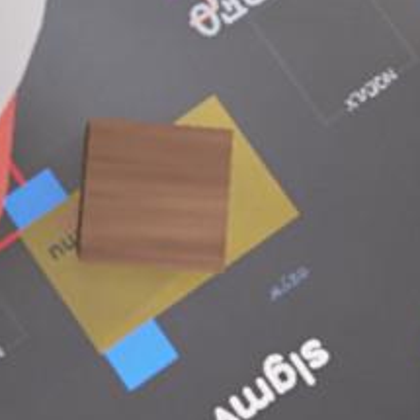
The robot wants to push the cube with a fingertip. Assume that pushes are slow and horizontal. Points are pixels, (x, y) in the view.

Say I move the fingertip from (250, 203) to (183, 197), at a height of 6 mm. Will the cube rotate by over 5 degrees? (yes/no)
no
